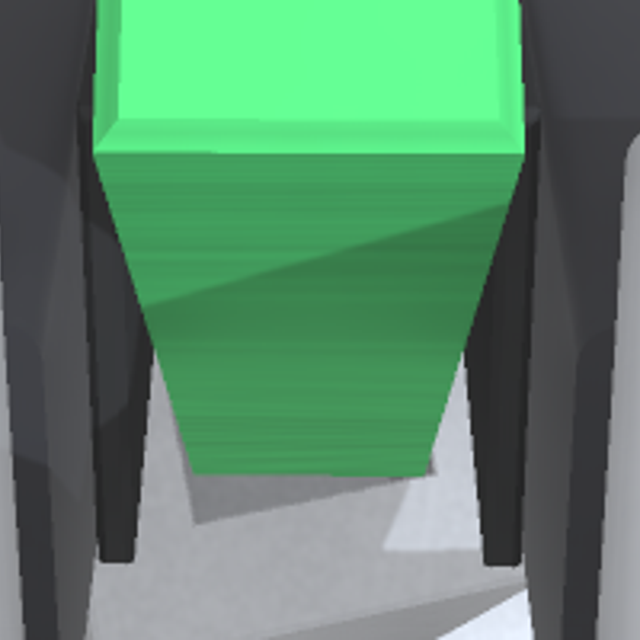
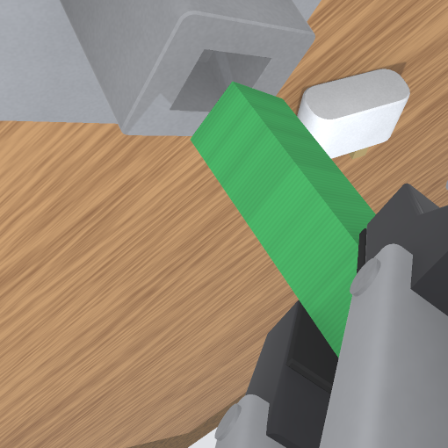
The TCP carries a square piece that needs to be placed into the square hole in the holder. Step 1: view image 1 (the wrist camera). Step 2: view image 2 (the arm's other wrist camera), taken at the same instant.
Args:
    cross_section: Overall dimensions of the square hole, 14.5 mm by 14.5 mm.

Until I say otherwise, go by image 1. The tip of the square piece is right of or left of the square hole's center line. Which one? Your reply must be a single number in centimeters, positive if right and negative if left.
0.01

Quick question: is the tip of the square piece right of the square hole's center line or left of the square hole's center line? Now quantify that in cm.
right, 0.01 cm

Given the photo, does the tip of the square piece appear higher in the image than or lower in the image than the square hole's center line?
lower

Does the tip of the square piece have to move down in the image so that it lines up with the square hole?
no

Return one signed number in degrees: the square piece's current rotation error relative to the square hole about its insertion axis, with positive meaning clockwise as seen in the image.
13

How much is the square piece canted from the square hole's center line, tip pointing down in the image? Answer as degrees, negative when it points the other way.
-1

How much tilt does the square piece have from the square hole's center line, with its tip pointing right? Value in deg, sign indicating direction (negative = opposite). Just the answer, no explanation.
8
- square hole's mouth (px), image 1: (289, 374)
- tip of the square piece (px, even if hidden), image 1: (308, 361)
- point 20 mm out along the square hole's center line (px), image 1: (337, 295)
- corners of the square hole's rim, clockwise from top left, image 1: (147, 278), (377, 234), (434, 472), (196, 521)
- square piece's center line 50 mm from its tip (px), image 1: (307, 114)
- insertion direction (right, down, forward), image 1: [-0.10, 0.43, 0.90]
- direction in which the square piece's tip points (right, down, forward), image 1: [0.03, 0.41, 0.91]
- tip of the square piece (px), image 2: (235, 115)
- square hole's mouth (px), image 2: (221, 84)
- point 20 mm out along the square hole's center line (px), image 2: (270, 171)
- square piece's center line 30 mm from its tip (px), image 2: (328, 241)
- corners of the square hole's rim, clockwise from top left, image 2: (204, 50), (272, 58), (235, 113), (169, 110)
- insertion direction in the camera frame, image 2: [-0.49, -0.80, 0.36]
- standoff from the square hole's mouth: 0.76 cm
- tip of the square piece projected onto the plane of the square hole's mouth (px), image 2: (217, 84)
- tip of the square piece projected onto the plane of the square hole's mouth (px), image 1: (291, 388)
